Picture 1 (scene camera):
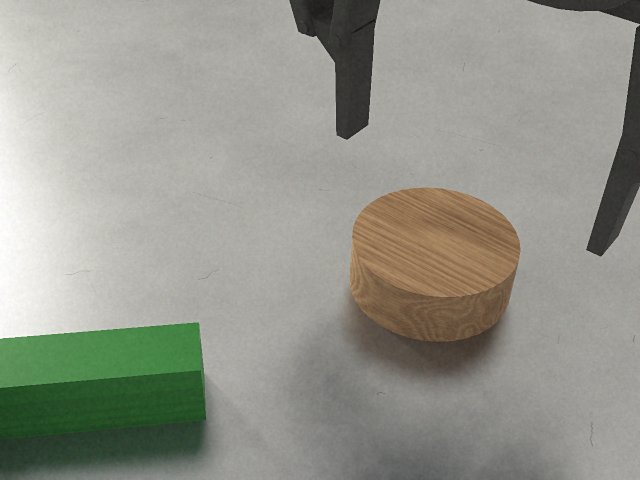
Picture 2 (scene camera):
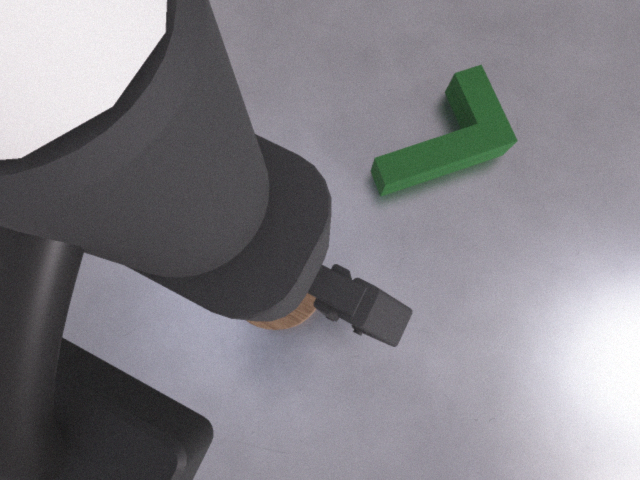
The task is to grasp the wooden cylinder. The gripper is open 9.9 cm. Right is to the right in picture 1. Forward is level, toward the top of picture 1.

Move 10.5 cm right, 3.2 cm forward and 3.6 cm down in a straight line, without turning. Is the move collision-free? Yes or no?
Yes
